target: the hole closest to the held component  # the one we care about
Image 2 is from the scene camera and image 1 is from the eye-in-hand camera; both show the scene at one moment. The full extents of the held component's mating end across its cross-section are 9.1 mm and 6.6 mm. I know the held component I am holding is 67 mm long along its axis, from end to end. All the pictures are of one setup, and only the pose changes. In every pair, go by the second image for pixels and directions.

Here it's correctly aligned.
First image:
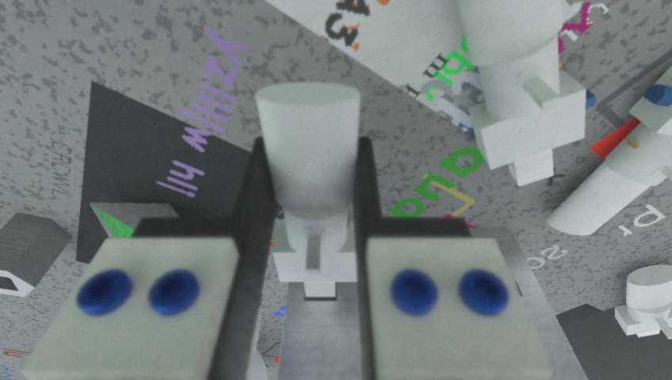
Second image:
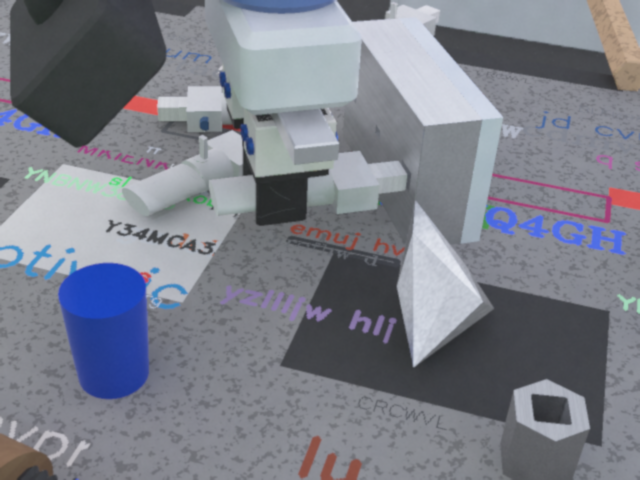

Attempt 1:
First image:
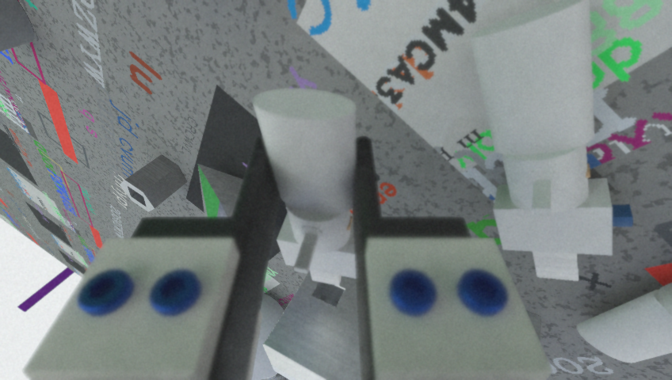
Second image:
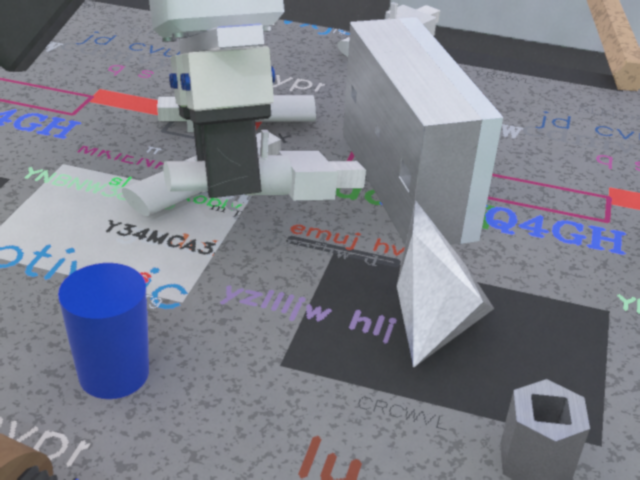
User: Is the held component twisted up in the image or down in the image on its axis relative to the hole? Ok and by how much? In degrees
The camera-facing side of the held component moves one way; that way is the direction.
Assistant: Up, 13°
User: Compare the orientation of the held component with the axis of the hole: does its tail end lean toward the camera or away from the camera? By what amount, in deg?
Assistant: Toward, 3°
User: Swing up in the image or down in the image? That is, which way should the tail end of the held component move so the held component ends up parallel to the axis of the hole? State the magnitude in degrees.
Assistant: Down, 6°
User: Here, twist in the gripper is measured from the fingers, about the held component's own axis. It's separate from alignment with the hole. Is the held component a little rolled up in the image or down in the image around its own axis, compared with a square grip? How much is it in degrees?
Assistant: Down, 13°

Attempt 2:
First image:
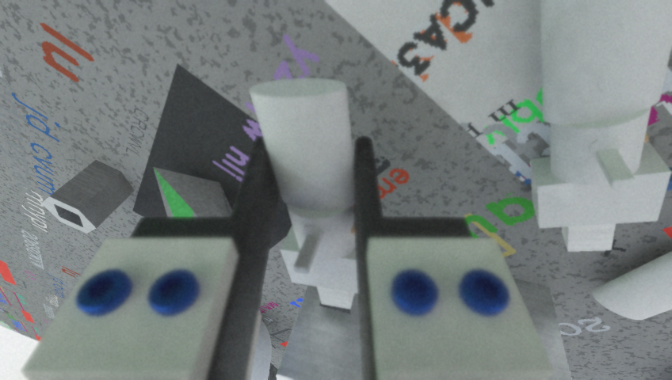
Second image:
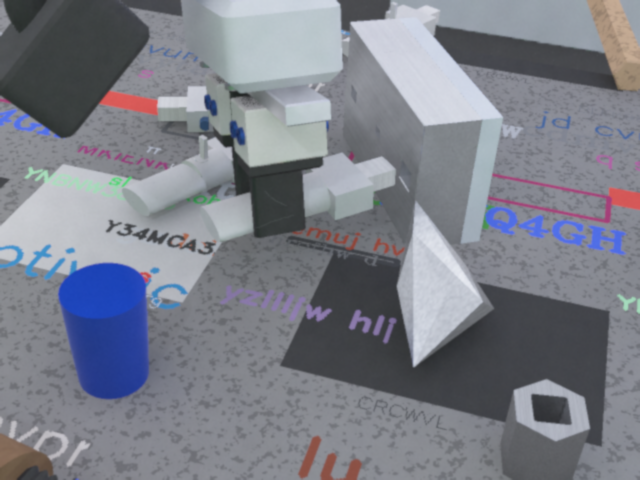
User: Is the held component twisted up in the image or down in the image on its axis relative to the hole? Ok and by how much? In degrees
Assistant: 0°
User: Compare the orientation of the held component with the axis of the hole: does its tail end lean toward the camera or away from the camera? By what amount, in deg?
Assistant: Toward, 8°
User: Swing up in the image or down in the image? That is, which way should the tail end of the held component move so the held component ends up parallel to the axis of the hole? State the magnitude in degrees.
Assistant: Up, 9°
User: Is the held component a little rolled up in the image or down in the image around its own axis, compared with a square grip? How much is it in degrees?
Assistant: Down, 15°

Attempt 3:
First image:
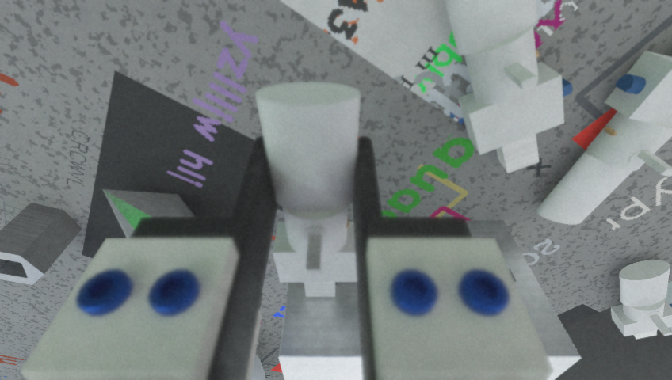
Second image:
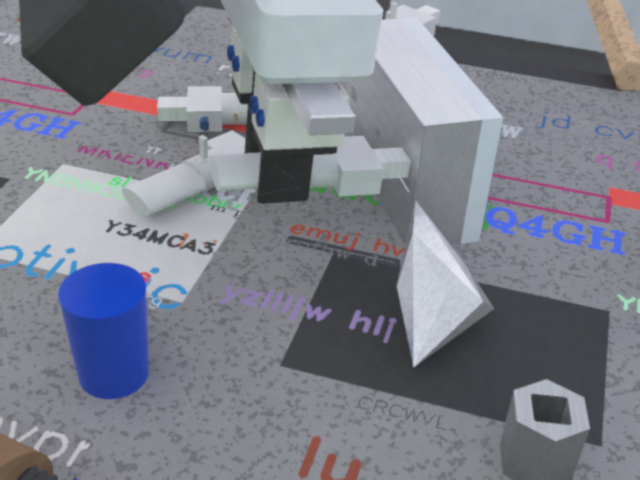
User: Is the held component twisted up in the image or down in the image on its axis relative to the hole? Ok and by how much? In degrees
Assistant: 0°
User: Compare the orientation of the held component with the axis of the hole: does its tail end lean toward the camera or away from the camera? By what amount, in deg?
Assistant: Toward, 3°
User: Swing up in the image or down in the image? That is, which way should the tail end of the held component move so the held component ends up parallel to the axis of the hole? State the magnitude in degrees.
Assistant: Down, 3°
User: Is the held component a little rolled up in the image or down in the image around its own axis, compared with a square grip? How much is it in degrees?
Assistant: 0°

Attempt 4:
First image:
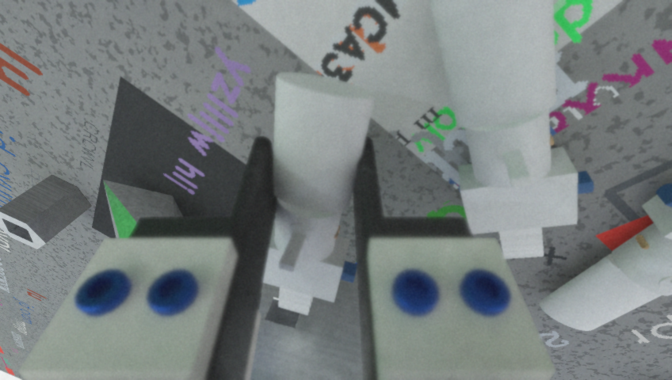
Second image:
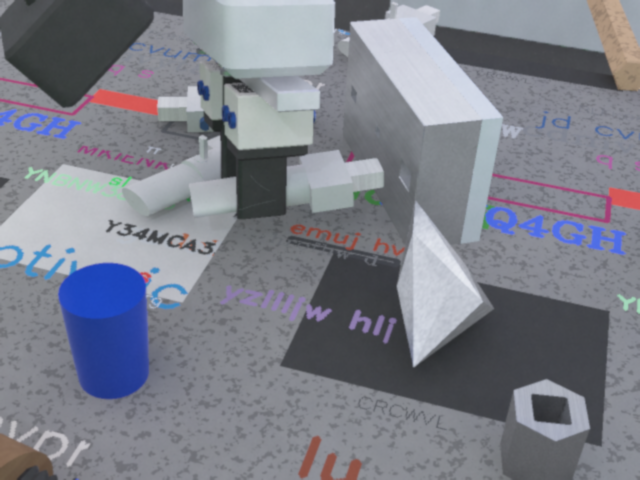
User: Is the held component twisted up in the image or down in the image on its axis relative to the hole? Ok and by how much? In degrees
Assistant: Up, 1°
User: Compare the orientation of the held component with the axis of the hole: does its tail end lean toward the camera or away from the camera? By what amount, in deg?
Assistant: Away, 6°
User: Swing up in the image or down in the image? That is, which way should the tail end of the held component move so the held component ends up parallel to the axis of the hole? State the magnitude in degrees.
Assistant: Up, 2°
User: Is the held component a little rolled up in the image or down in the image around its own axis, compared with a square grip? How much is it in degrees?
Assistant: Down, 12°
